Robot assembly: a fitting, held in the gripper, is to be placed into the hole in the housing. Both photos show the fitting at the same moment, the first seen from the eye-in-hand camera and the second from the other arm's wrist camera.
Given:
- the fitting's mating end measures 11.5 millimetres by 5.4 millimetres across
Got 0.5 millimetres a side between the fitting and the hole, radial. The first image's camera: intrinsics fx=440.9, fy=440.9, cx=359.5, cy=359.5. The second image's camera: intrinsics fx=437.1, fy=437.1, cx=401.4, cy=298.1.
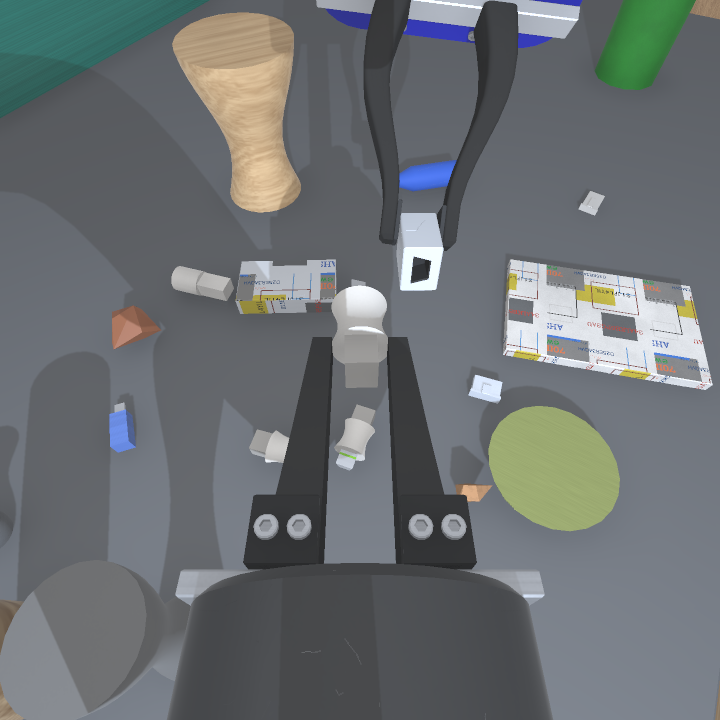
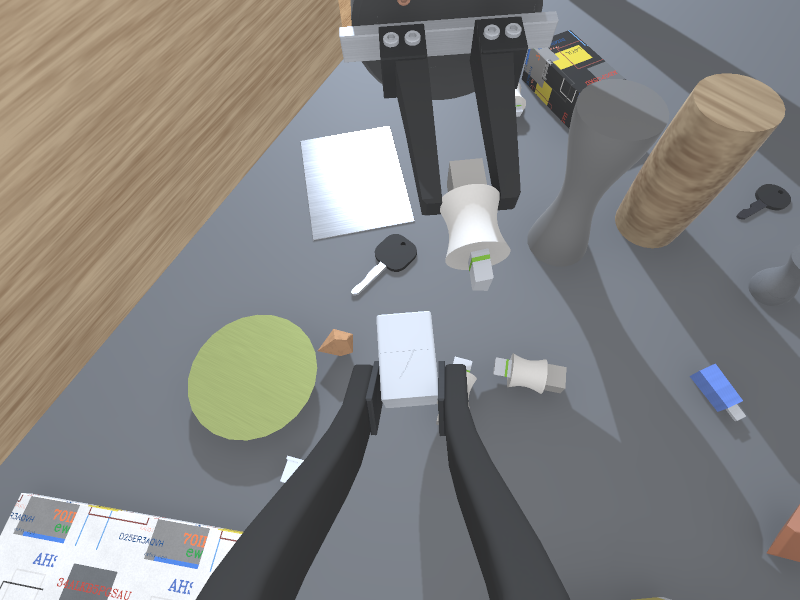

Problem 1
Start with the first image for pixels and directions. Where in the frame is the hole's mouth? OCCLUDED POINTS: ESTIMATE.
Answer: (420, 270)
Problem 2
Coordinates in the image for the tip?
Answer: (358, 289)
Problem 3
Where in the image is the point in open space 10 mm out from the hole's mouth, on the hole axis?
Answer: (423, 286)
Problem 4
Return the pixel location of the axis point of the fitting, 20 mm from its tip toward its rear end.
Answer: (359, 325)
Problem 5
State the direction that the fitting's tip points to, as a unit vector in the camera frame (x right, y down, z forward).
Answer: [-0.03, -0.77, 0.64]
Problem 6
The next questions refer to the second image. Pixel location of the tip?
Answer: (482, 285)
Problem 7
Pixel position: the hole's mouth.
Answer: (404, 323)
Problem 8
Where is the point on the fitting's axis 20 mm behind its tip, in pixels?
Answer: (473, 230)
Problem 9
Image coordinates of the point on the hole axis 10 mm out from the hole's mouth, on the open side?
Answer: (401, 293)
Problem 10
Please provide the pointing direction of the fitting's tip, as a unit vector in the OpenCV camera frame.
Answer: [0.09, 0.94, -0.33]
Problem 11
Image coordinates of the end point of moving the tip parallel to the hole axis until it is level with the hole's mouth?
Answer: (487, 317)
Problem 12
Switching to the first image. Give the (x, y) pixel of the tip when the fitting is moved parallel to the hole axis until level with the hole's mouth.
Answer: (358, 272)
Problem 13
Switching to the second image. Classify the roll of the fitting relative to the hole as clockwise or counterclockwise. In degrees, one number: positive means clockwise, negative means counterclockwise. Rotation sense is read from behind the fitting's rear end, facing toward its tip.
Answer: 0.0
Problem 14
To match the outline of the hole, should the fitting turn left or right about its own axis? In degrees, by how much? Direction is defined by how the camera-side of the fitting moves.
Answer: 0.0°
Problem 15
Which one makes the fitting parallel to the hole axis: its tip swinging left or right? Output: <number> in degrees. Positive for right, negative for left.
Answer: -0.8
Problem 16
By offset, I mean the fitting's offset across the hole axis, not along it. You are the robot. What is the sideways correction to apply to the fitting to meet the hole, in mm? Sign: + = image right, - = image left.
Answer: -25.7 mm
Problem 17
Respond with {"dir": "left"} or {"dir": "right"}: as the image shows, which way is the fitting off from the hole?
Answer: {"dir": "right"}
